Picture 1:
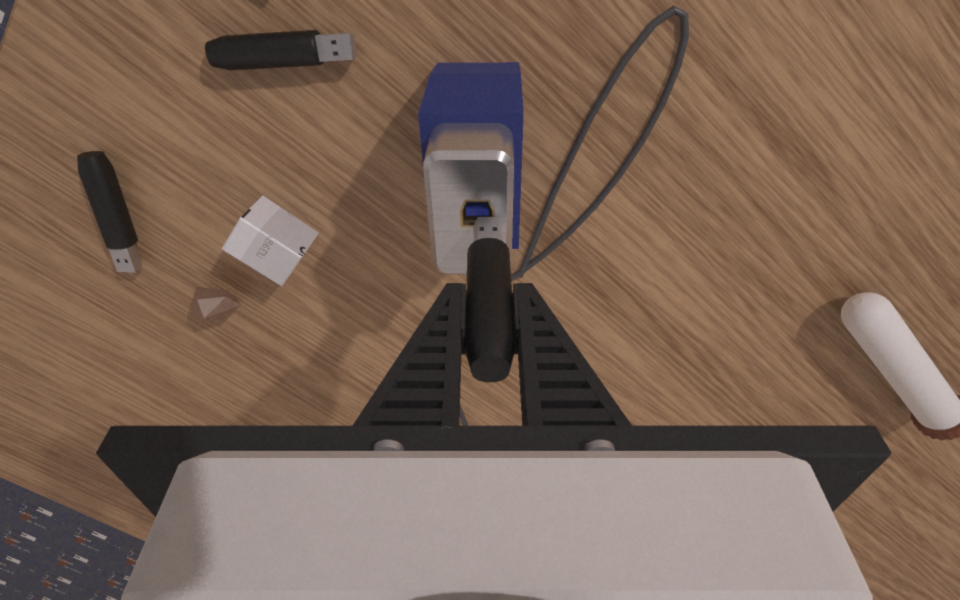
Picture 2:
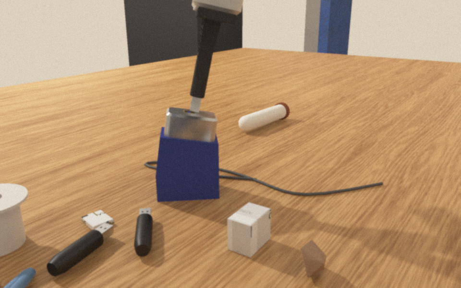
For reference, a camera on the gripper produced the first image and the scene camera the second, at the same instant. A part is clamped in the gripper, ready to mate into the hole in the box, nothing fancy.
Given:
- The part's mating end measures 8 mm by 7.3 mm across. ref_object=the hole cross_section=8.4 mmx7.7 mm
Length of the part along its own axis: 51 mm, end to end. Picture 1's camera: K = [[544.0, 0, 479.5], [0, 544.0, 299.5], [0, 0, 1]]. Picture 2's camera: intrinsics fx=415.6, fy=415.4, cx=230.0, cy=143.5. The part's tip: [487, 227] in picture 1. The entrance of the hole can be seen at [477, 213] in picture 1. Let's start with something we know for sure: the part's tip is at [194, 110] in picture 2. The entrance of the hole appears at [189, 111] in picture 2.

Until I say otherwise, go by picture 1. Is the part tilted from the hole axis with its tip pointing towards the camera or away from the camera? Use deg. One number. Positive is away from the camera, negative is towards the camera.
-3.2

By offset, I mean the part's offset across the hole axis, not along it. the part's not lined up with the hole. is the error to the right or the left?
to the right

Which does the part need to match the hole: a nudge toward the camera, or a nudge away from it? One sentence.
It needs a nudge toward the camera.

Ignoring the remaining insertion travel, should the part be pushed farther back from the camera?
No.

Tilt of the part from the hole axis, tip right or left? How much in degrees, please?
2.1 deg left

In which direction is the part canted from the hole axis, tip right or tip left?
left
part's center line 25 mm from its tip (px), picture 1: [489, 287]
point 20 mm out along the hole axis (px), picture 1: [474, 256]
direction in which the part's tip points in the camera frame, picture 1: [0.00, -0.70, 0.72]
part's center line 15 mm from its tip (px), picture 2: [197, 92]
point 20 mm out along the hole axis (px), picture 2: [192, 87]
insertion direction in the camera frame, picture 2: [-0.15, 0.94, 0.31]
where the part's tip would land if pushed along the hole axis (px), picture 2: [194, 111]
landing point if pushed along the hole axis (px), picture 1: [487, 226]
